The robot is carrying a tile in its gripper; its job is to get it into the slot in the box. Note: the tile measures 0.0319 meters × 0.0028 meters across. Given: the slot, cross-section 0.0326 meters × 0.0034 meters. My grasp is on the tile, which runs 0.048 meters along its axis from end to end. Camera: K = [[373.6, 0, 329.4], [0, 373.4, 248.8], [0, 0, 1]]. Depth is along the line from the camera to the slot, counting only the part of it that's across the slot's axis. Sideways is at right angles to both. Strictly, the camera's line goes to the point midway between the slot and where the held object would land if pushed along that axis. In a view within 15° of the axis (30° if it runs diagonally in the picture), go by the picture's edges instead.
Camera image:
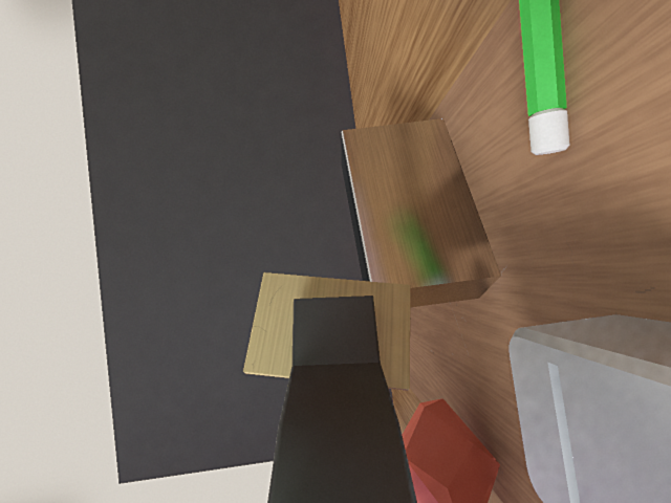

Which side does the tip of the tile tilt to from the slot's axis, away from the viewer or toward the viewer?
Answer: Toward

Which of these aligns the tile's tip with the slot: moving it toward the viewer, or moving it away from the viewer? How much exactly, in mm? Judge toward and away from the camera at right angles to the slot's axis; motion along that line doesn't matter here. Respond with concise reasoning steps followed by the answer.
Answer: Tip at [409, 334], slot at [565, 441]
Gap along the axis ≈ 22.1 mm
Pushed straight in, it lands at [480, 325]
Its miss has a component of 46.6 px away from the viewer
Scale that way ≈ 1.74 px/mm
Offset = 46.6 / 1.74 = 26.8 mm
Final answer: Toward, 26.8 mm

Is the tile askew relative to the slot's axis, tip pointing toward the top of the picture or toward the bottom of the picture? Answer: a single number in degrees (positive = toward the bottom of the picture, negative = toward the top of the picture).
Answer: 13

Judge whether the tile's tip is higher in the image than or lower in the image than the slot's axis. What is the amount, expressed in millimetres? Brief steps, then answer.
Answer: Tip at [409, 334], slot at [565, 441]
Gap along the axis ≈ 22.1 mm
Pushed straight in, it lands at [480, 325]
Its miss has a component of 124.3 px toward the top of the picture
Scale that way ≈ 4.2 px/mm
Offset = 124.3 / 4.2 = 29.6 mm
Final answer: Higher, 29.6 mm

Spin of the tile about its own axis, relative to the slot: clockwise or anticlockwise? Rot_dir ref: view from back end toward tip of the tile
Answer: Anticlockwise
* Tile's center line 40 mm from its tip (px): [280, 322]
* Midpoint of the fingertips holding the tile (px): [333, 307]
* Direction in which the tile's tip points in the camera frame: [0.99, 0.08, -0.08]
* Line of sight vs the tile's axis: 82°
